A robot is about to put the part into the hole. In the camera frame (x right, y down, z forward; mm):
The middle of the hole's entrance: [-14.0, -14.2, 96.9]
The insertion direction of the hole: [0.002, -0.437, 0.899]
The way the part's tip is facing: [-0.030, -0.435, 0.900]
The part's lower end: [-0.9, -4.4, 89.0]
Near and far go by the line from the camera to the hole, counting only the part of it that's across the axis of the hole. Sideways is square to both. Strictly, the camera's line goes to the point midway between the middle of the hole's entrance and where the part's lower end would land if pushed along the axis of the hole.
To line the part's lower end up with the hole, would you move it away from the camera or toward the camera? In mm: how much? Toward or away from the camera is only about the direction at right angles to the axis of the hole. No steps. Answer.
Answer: 2.2 mm toward
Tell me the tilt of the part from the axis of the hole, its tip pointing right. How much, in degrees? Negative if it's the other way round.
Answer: -2
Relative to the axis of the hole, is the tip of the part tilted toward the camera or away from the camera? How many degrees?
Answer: 1 degree away
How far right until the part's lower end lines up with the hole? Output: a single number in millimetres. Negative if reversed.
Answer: -14.0
